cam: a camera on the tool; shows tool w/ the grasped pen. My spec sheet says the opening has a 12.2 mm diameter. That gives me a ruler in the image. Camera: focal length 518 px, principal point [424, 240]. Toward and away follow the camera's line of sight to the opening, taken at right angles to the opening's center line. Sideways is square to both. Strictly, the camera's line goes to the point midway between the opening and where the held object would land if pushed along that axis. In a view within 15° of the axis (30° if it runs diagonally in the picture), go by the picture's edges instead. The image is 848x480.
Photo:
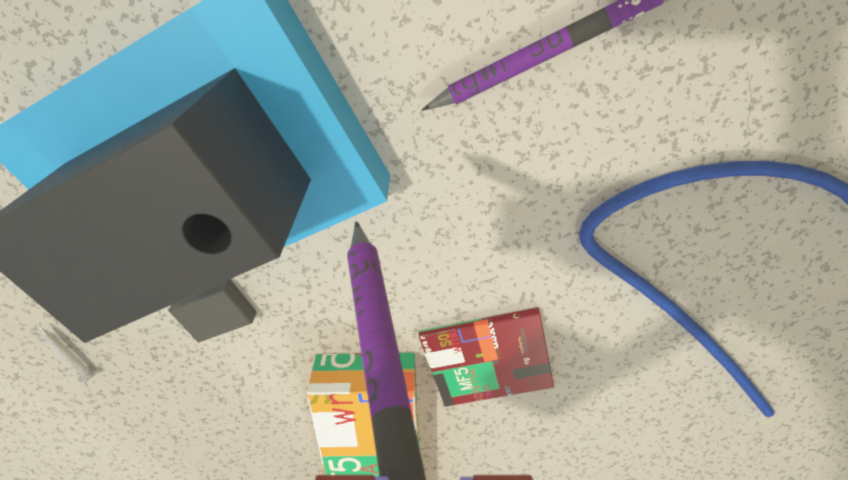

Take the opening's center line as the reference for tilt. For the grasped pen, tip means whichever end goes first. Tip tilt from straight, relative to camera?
2° toward the camera.
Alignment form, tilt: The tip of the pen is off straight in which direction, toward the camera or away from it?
The tip is off straight by 2° toward the camera.
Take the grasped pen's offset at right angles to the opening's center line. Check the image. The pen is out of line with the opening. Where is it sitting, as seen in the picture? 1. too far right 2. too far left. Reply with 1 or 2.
1
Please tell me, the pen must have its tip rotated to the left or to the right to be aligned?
To the right.
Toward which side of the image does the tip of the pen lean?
Left
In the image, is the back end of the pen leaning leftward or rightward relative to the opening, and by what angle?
Rightward, 15°
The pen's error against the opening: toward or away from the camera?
Toward
